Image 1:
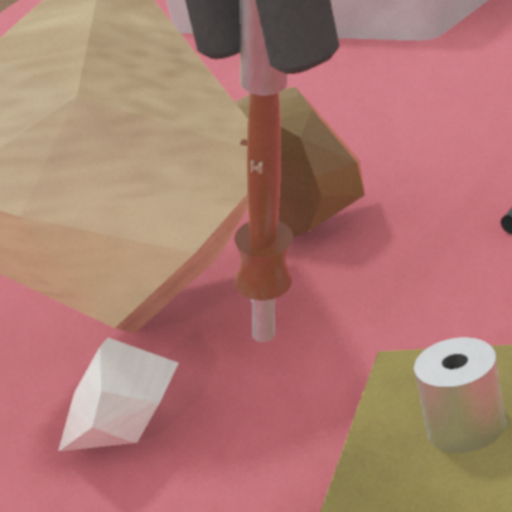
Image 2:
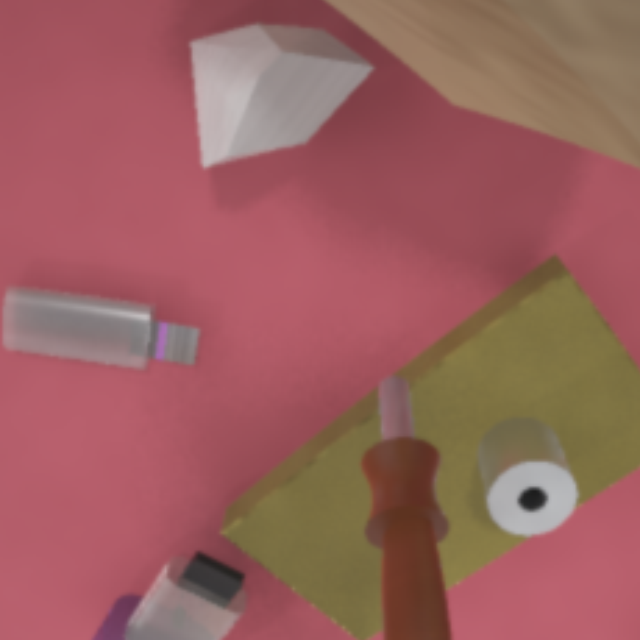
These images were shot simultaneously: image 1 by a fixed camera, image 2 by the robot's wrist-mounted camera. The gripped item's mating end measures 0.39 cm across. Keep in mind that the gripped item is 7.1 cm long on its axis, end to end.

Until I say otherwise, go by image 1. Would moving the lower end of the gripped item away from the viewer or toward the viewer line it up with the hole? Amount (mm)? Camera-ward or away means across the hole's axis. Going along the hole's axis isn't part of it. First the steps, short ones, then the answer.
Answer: Image 1: tip at (263, 334), hole at (454, 361)
Image 2: tip at (393, 386), hole at (532, 499)
Let g be the gap along the axis, d the offset away from image 1's camera, and s the offset to the right in image 1
s ≈ -31.1 mm
In image 1 it looks 10.9 mm out along the axis: 0.83 g + 0.55 d + 0.05 s = 10.9
In image 2 it looks -19.0 mm out along the axis: 0.6 g - 0.52 d + 0.61 s = -19.0
Solving: g = 8.5 mm, d = 9.8 mm
Final answer: 9.8 mm toward

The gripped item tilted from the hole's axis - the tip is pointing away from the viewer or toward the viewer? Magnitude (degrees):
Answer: 15° away

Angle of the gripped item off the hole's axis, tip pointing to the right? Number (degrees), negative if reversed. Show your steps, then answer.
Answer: Tip at (263, 334)
50 mm back along its center line: (264, 99)
If it were straight, that would be at (198, 69)
The difference has a component of 61.5 px to the right
At about 6.56 px/mm, that's 61.5 / 6.56 = 9.4 mm
Its tail end leans asin(9.4 / 50) = 11° that way, so its tip points to the left
Final answer: -11
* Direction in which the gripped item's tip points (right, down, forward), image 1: [-0.11, 0.84, 0.54]
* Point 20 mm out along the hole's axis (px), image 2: (557, 584)
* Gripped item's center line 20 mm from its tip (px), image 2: (405, 513)
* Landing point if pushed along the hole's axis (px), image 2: (391, 359)
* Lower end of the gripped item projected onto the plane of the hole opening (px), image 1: (273, 374)

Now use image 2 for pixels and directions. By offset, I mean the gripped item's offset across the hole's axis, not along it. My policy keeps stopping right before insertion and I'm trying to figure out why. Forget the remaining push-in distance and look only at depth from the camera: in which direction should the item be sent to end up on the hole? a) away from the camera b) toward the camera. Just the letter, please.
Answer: a

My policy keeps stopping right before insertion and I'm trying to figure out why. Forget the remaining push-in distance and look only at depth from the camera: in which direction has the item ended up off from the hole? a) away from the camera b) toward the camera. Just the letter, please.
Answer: b

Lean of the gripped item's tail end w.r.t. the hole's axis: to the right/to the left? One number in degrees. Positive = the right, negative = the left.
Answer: -2

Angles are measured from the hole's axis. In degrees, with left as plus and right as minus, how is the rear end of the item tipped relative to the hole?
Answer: +2°
